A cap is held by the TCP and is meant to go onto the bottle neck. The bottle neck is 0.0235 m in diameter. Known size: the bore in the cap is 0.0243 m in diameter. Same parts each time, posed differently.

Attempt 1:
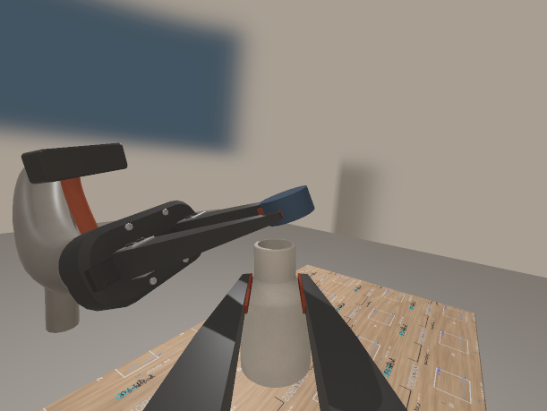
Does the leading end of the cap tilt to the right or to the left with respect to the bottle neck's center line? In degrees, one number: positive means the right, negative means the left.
20.1
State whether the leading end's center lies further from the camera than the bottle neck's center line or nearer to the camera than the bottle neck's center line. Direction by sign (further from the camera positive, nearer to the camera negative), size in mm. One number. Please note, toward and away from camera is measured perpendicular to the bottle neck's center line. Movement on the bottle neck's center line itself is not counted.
6
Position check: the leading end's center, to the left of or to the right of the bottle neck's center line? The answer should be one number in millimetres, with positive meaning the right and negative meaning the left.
9
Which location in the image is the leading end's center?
(291, 216)
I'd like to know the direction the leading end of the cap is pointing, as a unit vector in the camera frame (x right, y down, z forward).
[0.35, 0.93, 0.12]

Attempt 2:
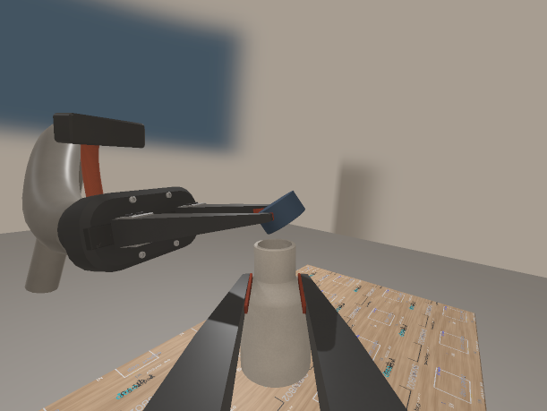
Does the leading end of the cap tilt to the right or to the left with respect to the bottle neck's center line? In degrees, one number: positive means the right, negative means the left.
33.3
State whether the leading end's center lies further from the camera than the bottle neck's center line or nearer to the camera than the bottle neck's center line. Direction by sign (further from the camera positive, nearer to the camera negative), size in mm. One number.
18
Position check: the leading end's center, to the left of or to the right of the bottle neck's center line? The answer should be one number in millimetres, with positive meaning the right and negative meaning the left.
7
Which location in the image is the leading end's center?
(286, 221)
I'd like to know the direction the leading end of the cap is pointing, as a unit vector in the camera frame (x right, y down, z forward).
[0.55, 0.83, 0.04]

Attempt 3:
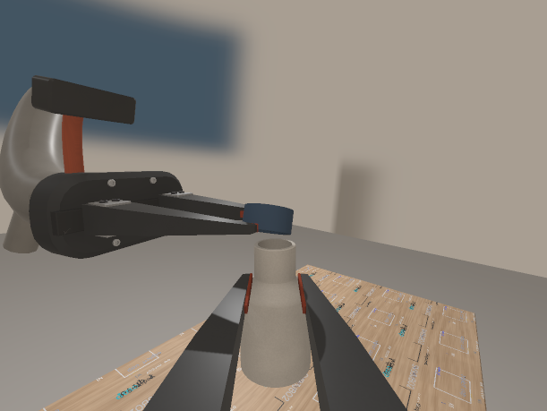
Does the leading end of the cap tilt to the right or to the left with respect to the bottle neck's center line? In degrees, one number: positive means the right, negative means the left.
-7.9
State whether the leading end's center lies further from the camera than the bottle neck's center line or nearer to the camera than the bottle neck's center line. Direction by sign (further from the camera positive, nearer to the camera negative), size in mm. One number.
2
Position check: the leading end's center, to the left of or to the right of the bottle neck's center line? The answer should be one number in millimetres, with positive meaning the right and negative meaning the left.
-5
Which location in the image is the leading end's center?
(266, 231)
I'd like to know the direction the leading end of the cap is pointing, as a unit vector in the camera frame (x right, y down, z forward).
[-0.13, 0.98, -0.17]

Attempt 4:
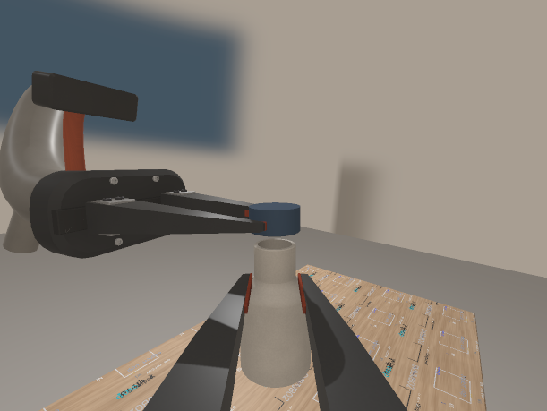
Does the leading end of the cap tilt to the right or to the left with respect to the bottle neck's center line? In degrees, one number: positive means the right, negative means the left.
0.0
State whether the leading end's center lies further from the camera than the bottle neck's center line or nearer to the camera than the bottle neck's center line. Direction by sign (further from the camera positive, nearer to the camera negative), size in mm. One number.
0
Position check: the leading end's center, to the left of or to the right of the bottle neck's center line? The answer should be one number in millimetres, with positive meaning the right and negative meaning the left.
0
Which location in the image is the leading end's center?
(274, 230)
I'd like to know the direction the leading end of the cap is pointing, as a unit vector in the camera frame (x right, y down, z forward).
[0.01, 0.99, 0.13]

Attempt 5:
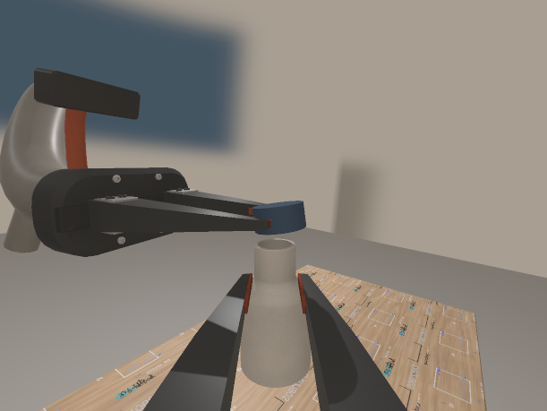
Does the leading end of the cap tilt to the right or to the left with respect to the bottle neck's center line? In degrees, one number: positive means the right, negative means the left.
7.0
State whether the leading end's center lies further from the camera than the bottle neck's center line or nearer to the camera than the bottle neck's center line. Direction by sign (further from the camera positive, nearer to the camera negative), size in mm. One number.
-2
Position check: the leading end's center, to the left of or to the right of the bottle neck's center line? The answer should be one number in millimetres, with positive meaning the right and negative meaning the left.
3
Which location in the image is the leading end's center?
(280, 229)
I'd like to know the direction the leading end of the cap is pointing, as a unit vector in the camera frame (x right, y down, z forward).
[0.13, 0.99, 0.07]

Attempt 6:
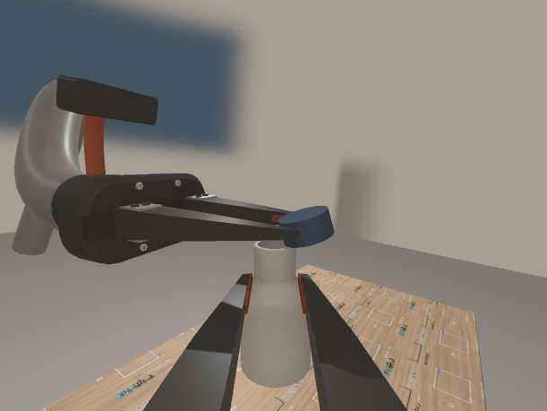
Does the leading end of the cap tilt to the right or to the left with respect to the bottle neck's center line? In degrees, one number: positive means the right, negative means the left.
15.9
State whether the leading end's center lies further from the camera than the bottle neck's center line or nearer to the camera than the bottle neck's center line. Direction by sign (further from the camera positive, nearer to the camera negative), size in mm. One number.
0
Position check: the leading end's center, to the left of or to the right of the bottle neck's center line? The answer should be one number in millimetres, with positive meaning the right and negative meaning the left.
19
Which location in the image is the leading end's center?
(309, 237)
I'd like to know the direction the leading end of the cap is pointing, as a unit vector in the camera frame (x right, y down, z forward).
[0.28, 0.95, 0.14]

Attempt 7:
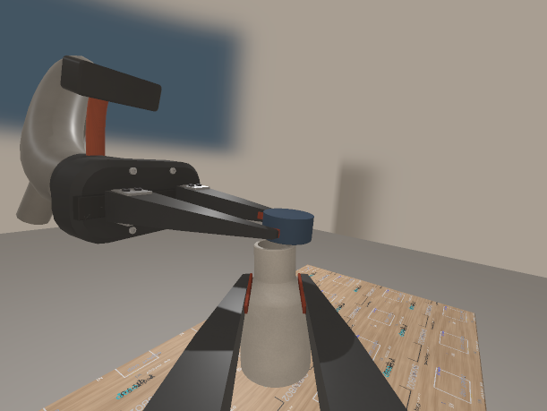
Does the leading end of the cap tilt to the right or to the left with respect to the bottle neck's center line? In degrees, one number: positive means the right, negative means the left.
-5.4
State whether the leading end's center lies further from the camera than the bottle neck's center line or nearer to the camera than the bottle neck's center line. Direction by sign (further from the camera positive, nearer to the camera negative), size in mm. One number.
2
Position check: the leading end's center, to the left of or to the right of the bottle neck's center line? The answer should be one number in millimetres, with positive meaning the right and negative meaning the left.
7
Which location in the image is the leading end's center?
(286, 237)
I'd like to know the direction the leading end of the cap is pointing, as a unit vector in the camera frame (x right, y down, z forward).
[-0.09, 0.98, 0.15]

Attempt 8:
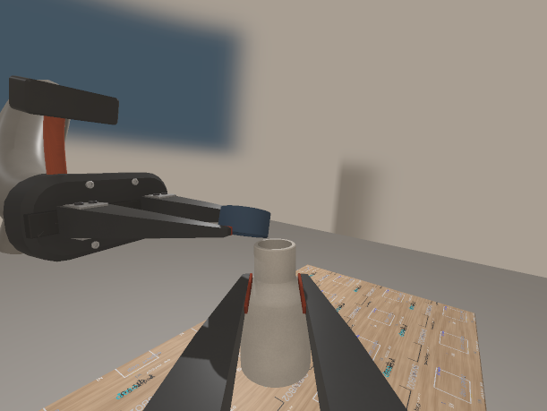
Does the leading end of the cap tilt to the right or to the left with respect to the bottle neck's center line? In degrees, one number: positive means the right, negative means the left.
-8.2
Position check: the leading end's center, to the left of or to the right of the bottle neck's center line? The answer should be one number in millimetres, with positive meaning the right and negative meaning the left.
-18
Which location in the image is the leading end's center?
(242, 234)
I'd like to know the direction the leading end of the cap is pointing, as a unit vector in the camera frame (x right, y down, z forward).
[-0.12, 0.97, -0.19]
